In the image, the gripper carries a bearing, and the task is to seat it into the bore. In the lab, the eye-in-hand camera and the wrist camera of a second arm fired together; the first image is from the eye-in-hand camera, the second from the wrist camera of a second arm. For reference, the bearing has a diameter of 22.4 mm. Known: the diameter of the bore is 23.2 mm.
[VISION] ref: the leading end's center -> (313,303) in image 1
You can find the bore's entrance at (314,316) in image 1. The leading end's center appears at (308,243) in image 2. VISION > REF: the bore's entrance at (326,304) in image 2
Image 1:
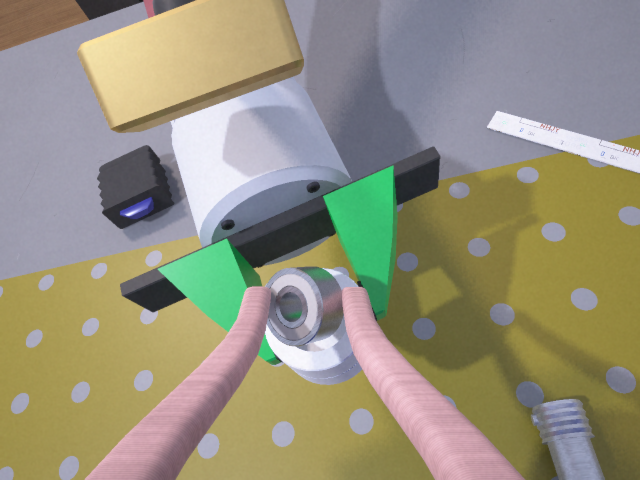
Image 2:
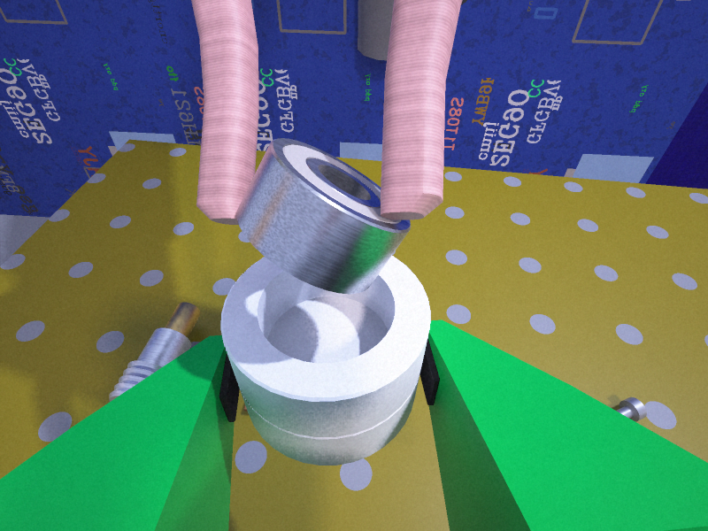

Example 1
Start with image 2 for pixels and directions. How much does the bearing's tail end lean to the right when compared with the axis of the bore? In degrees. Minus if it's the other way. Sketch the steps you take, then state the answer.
Leading end at (308,243)
10 mm back along its center line: (342,186)
If it were straight, that would be at (303,185)
The difference has a component of 39.2 px to the right
At about 7.36 px/mm, that's 39.2 / 7.36 = 5.3 mm
Its tail end leans asin(5.3 / 10) = 32° that way, so its leading end points to the left
Final answer: 32
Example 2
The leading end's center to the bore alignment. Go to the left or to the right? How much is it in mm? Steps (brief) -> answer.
Leading end at (308,243), bore at (326,304)
Gap along the axis ≈ 13.0 mm
Pushed straight in, it lands at (313,300)
Its miss has a component of 12.8 px to the left
Scale that way ≈ 5.9 px/mm
Offset = 12.8 / 5.9 = 2.2 mm
Final answer: 2.2 mm right
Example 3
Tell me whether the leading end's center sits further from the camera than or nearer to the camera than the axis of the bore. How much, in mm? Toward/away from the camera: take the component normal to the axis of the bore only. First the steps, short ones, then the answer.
Image 2: leading end at (308,243), bore at (326,304)
Image 1: leading end at (313,303), bore at (314,316)
Let g be the gap along the axis, d the offset away from image 2's camera, and s the offset to the right in image 2
s ≈ -2.2 mm
In image 2 it looks 9.3 mm out along the axis: 0.66 g + 0.75 d + 0.02 s = 9.3
In image 1 it looks 3.5 mm out along the axis: 0.37 g - 0.91 d + 0.18 s = 3.5
Solving: g = 13.0 mm, d = 1.0 mm
Final answer: 1.0 mm further
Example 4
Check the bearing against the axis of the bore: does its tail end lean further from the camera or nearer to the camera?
Further
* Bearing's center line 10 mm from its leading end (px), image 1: (292,306)
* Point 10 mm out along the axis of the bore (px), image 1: (308,306)
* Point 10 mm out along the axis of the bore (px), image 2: (324,261)
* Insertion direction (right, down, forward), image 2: [-0.01, 0.72, 0.69]
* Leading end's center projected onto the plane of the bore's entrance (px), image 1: (322,316)
